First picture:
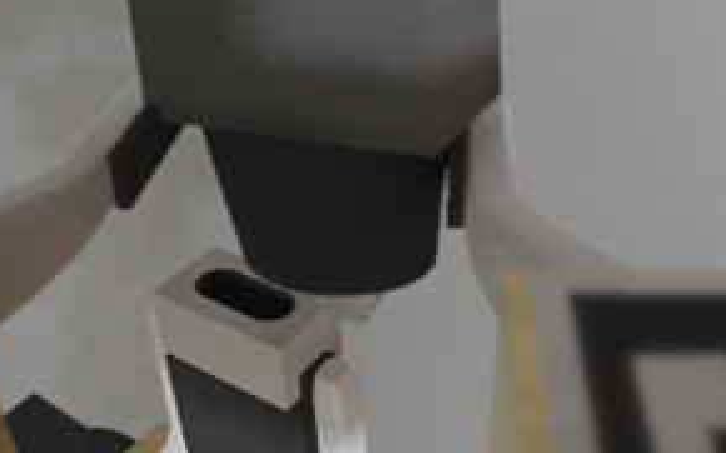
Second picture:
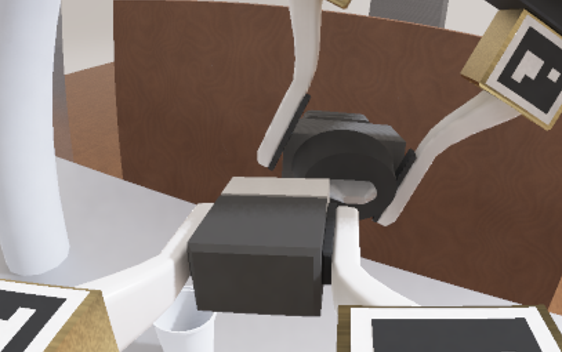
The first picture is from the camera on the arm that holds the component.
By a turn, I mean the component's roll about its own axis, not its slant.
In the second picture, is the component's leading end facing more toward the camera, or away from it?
Toward

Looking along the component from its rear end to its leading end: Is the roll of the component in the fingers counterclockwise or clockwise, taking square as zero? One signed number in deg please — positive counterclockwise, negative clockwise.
-22
